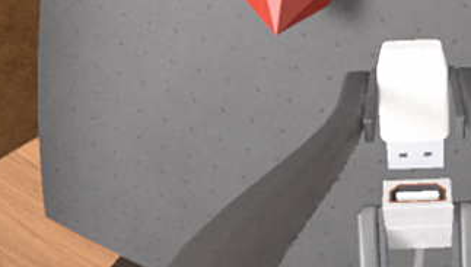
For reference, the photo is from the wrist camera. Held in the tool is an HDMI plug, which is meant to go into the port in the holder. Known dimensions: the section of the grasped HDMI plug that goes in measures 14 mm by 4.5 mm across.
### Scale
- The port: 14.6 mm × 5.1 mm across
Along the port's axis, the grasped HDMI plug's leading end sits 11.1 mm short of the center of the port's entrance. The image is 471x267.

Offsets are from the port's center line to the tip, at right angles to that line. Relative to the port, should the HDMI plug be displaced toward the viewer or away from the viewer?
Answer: Toward the viewer
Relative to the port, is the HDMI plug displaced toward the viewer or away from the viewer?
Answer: Away from the viewer
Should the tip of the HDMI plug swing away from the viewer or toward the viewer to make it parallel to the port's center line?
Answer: away
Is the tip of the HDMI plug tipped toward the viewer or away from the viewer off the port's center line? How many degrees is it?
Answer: toward, 18°
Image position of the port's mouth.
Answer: x=417, y=192
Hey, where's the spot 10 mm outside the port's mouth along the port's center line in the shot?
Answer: x=416, y=170
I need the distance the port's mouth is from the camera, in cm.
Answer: 14.1 cm
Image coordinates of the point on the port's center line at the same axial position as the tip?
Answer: x=416, y=168
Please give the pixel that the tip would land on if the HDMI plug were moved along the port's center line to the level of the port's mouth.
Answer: x=417, y=188
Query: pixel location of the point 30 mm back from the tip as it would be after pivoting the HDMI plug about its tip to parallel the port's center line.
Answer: x=411, y=78
